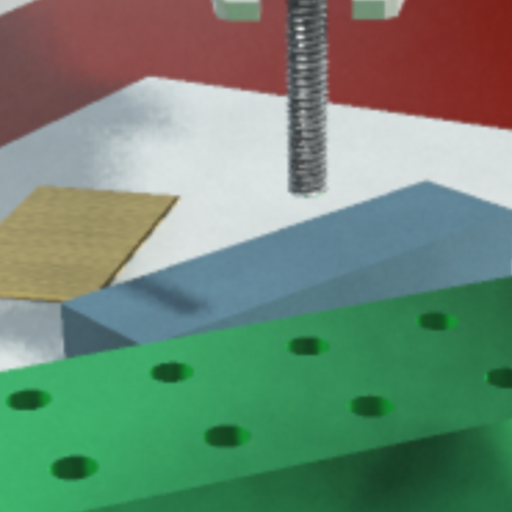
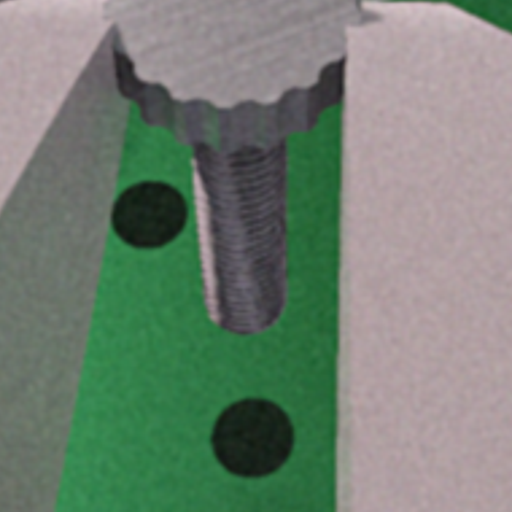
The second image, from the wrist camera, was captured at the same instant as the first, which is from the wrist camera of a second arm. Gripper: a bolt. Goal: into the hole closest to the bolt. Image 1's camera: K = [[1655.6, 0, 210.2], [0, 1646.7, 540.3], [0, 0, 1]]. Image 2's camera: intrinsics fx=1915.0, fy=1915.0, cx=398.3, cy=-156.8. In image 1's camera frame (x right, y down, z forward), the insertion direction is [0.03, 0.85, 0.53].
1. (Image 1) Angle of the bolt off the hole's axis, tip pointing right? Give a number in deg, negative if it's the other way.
0.5
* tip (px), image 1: [307, 191]
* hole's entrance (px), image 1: [307, 346]
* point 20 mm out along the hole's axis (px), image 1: [308, 223]
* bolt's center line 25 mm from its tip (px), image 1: [306, 18]
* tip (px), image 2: [246, 298]
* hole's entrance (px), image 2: [252, 437]
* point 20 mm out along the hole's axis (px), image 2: [245, 328]
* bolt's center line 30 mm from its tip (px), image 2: [236, 68]
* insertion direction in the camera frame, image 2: [-0.03, 0.63, 0.77]
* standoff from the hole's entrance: 25.0 mm
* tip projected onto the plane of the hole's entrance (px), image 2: [254, 438]
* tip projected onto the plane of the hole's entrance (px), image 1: [306, 345]
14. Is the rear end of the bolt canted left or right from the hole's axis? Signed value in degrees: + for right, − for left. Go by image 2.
0.5
